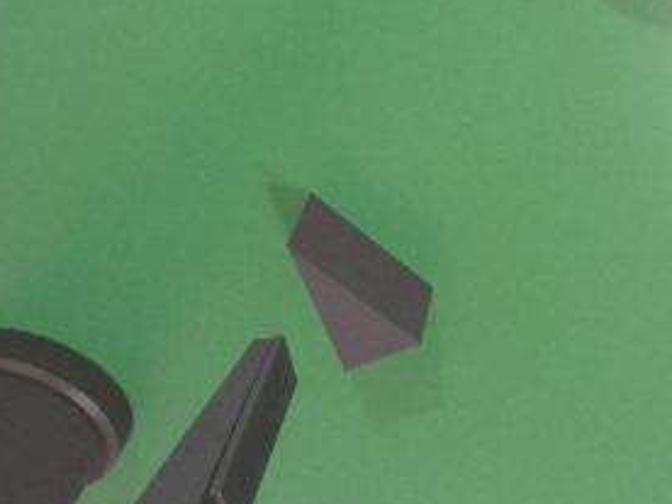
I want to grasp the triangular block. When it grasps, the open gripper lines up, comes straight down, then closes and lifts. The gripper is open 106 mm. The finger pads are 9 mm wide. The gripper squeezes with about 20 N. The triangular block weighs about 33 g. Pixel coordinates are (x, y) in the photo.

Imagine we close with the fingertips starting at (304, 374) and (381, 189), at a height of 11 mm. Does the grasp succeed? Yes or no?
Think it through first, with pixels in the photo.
Way in: clear.
The fingers overlap it by 23 mm from their tips.
Width at the pads: 26 mm
Once gripped, the pads press on it about 15° from head-on.
Weight: about 33 g
Center of mass: (361, 294), 8 mm horizontally from the middle of where it's gripped
The pads can hold that.
Answer: Yes
